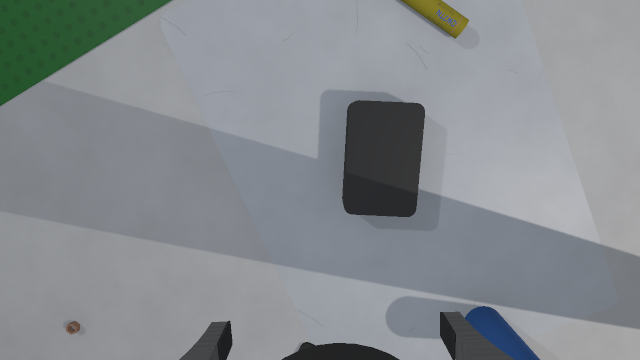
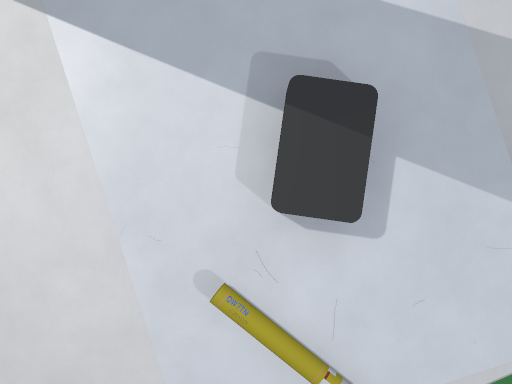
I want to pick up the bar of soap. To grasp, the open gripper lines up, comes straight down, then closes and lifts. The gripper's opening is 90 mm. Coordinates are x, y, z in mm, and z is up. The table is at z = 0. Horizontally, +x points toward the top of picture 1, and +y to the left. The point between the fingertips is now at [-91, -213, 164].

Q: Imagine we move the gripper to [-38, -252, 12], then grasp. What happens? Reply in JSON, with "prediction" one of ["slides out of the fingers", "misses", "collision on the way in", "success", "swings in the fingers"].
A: {"prediction": "success"}

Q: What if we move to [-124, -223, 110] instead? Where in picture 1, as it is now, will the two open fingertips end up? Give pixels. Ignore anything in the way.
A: [273, 332] and [426, 325]

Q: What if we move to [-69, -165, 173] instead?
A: [106, 294] and [329, 284]

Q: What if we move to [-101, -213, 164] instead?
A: [232, 354] and [438, 346]

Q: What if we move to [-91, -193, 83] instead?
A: [231, 261] and [369, 254]

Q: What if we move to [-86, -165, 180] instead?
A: [100, 343] and [329, 334]

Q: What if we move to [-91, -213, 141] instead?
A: [243, 305] and [425, 297]
